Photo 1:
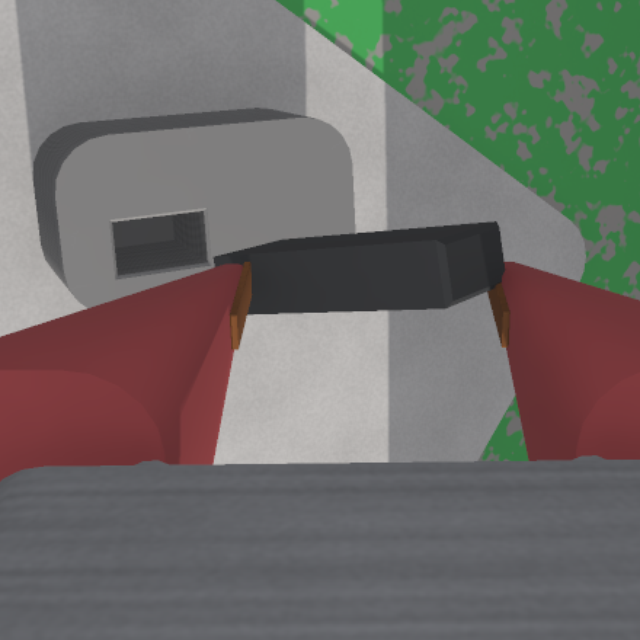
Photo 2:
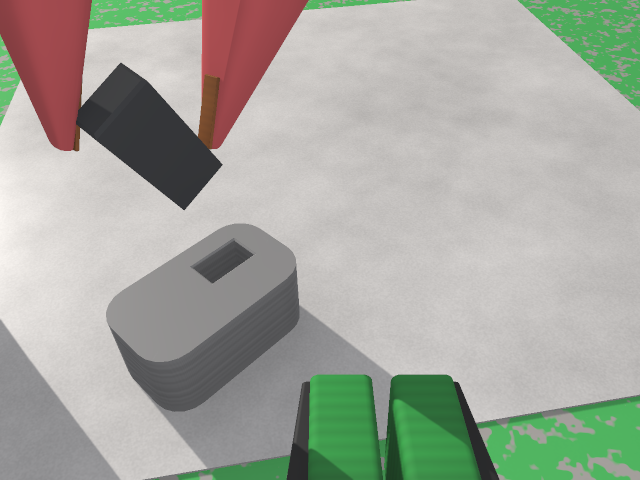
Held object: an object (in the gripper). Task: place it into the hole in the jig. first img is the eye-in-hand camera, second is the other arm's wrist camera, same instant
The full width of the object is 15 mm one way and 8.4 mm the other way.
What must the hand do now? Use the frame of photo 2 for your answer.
Tilt the object's back end 19° right and 24° farther from the camera, pivoting on its tip. Shift the object 3.5 mm right and 2.9 mm farther from the camera. Then guide it straight in.
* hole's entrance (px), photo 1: [161, 243]
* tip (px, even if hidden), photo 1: [250, 276]
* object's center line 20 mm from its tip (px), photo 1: [358, 269]
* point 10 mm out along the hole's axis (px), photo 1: [177, 254]
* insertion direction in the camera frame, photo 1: [-0.45, -0.20, 0.87]
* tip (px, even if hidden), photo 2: [193, 180]
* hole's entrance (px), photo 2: [223, 260]
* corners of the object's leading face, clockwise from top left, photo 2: [201, 153], [220, 166], [185, 207], [167, 193]
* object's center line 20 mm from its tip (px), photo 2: [154, 143]
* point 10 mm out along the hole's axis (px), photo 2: [218, 235]
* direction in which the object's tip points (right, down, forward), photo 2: [0.23, 0.31, 0.92]
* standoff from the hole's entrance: 32.6 mm
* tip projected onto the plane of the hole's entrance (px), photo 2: [212, 269]
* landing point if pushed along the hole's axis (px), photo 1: [187, 236]
